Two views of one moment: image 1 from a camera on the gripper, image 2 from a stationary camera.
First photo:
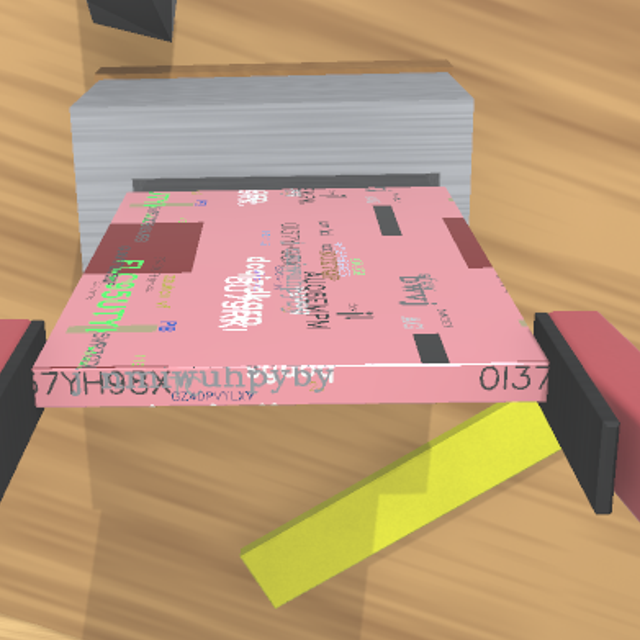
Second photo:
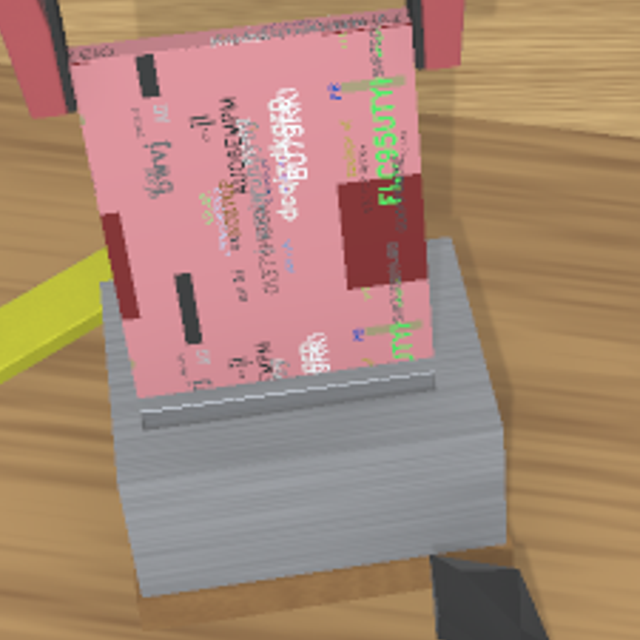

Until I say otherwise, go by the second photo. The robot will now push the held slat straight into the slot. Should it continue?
Yes. It's lined up and straight, so push it straight in.
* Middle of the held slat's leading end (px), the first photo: [285, 202]
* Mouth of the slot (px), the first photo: [285, 190]
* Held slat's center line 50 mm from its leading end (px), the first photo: [286, 283]
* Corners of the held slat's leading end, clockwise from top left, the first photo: [127, 192], [444, 186], [444, 211], [128, 217]
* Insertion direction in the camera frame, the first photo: [0.03, -0.31, 0.95]
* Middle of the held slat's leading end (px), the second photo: [285, 370]
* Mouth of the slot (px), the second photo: [289, 400]
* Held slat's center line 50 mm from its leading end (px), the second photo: [261, 192]
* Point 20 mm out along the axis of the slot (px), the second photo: [281, 335]
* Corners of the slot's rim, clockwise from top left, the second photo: [141, 412], [432, 372], [436, 389], [143, 430]
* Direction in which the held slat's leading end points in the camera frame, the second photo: [0.01, 0.68, 0.73]
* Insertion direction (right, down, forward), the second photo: [0.01, 0.68, 0.73]
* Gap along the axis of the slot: 9.6 mm
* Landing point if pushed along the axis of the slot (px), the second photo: [289, 400]
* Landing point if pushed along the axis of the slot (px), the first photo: [285, 190]

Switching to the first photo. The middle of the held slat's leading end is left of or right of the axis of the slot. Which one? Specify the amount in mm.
0.0 mm
